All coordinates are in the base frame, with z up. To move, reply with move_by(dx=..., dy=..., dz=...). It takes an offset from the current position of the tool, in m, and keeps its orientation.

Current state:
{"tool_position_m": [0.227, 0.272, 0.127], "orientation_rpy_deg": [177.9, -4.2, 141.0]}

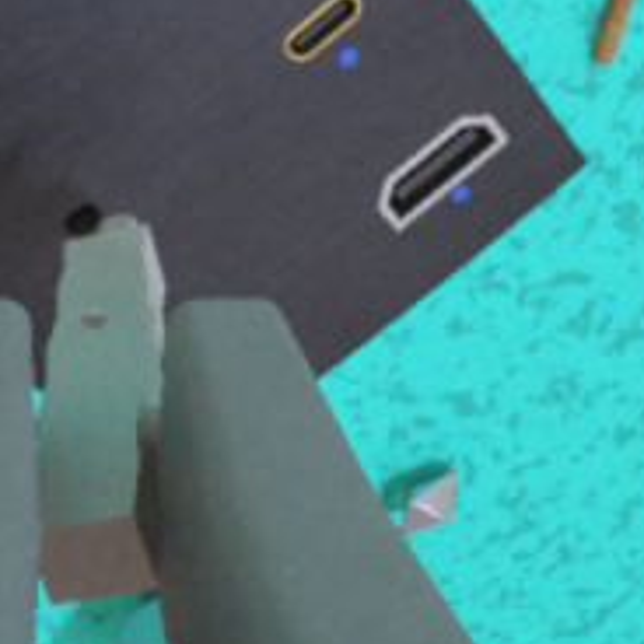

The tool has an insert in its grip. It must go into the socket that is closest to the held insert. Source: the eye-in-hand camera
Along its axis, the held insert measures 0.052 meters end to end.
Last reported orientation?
[177.9, -4.2, 141.0]
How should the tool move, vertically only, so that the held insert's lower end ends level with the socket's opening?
move_by(dx=0.000, dy=0.000, dz=-0.012)
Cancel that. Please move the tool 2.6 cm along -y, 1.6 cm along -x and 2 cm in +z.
move_by(dx=-0.016, dy=-0.026, dz=0.020)
